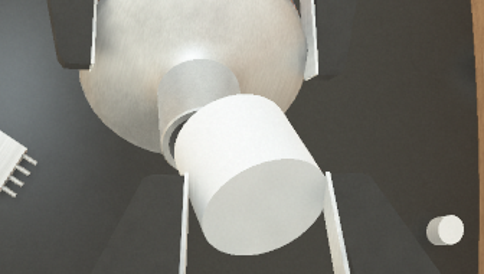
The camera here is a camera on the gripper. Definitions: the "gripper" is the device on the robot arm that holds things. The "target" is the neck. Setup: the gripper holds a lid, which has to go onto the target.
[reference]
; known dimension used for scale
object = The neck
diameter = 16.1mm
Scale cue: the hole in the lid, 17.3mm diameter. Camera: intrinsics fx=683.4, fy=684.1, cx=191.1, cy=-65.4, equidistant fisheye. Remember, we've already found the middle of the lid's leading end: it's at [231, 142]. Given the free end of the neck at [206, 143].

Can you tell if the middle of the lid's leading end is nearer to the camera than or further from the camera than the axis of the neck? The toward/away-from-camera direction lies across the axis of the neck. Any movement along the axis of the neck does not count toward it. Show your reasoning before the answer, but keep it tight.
Leading end at [231, 142], neck at [206, 143]
Gap along the axis ≈ 4.3 mm
Pushed straight on, it lands at [228, 126]
Its miss has a component of 13.3 px nearer to the camera
Scale that way ≈ 4.36 px/mm
Offset = 13.3 / 4.36 = 3.1 mm
Answer: Nearer

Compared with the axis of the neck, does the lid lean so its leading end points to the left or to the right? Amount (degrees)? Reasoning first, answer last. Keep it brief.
Leading end at [231, 142]
10 mm back along its center line: [250, 179]
If it were straight, that would be at [239, 181]
The difference has a component of 11.8 px to the right
At about 6.37 px/mm, that's 11.8 / 6.37 = 1.9 mm
Its tail end leans asin(1.9 / 10) = 11° that way, so its leading end points to the left
Answer: 11° left

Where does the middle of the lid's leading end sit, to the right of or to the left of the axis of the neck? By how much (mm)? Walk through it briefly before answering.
Leading end at [231, 142], neck at [206, 143]
Gap along the axis ≈ 4.3 mm
Pushed straight on, it lands at [228, 126]
Its miss has a component of 24.7 px to the right
Scale that way ≈ 5.72 px/mm
Offset = 24.7 / 5.72 = 4.3 mm
Answer: 4.3 mm right

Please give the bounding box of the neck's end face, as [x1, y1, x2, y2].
[160, 107, 251, 177]

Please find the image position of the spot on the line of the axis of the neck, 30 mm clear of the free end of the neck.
[226, 273]
